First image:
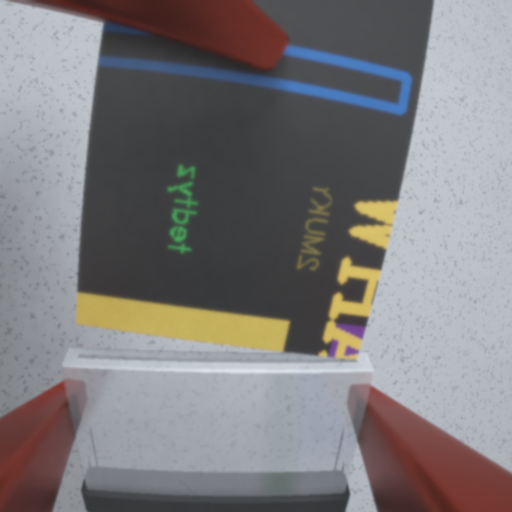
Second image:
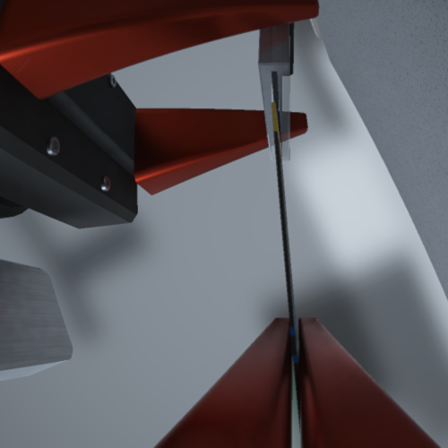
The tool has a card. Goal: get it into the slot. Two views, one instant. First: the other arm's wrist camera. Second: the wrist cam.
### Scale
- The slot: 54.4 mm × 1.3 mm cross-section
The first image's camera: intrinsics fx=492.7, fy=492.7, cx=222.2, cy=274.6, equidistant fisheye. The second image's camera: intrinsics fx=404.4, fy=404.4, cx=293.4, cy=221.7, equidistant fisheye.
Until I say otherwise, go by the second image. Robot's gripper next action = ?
Tilt the card's rear end 5 degrees to the left and 7 degrees toward the viewer, pivoting on its tip. Then push it straight in.
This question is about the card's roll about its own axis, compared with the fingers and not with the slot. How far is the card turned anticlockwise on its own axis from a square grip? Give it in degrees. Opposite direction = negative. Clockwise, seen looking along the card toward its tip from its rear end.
0
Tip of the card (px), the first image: (218, 343)
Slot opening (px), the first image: (217, 360)
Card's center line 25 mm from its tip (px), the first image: (240, 212)
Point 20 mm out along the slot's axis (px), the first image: (219, 262)
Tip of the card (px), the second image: (277, 136)
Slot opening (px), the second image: (277, 124)
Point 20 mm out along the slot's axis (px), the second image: (277, 193)
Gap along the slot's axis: 4 mm
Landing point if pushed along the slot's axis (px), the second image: (277, 124)
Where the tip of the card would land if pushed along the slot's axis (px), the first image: (218, 360)
